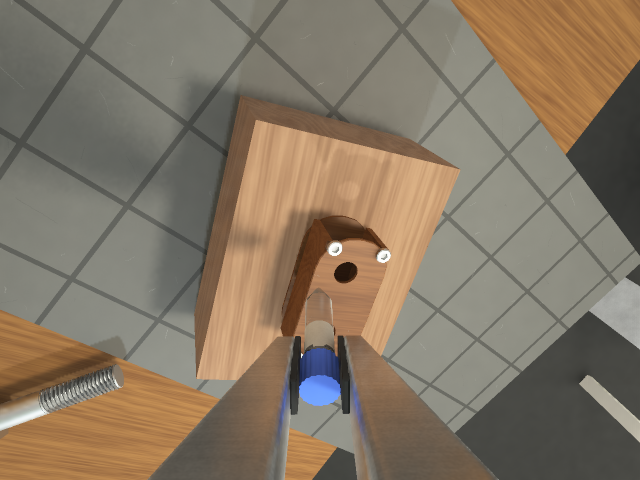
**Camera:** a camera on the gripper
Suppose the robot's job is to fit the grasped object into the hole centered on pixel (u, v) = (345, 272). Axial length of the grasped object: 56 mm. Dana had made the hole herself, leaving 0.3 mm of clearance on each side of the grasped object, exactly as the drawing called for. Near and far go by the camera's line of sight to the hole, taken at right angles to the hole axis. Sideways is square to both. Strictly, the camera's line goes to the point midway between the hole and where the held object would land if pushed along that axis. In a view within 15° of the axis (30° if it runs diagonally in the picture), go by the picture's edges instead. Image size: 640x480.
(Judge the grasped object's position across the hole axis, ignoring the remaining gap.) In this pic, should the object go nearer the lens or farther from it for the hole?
Farther

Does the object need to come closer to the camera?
No.

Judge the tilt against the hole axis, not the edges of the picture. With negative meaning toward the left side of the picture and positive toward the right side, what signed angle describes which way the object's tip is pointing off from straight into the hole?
+13°

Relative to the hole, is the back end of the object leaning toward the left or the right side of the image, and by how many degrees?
Toward the left side, 13 degrees

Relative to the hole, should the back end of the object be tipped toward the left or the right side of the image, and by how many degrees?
Toward the right side, 13 degrees

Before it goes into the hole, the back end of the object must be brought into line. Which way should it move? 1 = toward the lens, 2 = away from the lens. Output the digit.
2

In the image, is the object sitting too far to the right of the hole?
No
